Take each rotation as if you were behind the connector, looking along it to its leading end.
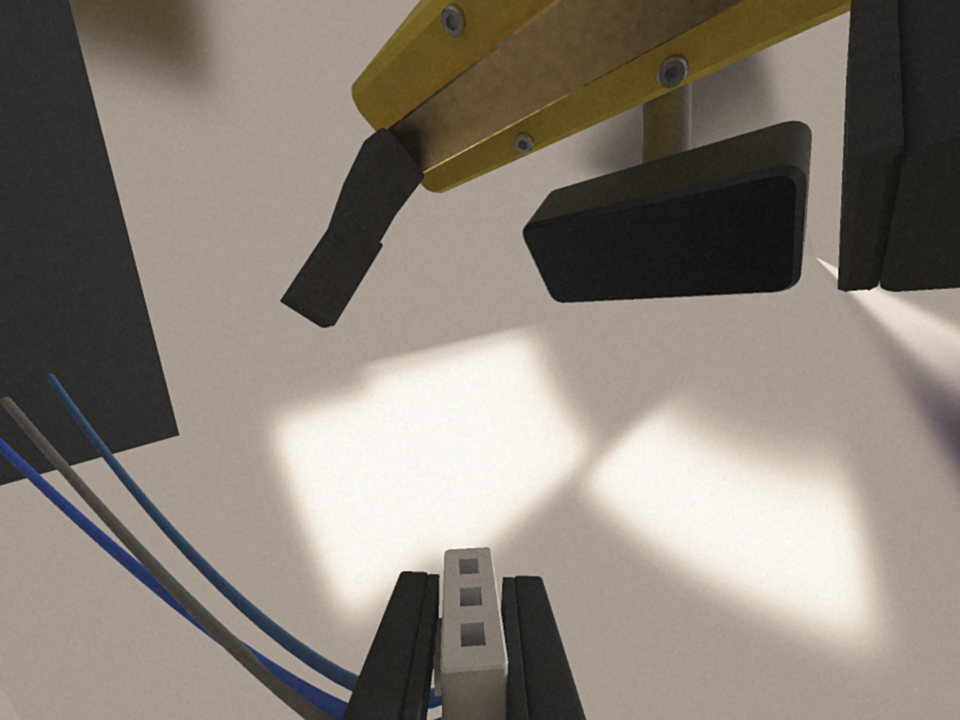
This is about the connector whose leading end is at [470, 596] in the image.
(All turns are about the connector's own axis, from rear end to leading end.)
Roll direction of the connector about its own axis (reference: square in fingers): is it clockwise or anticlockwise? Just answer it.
clockwise
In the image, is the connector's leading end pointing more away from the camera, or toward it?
toward
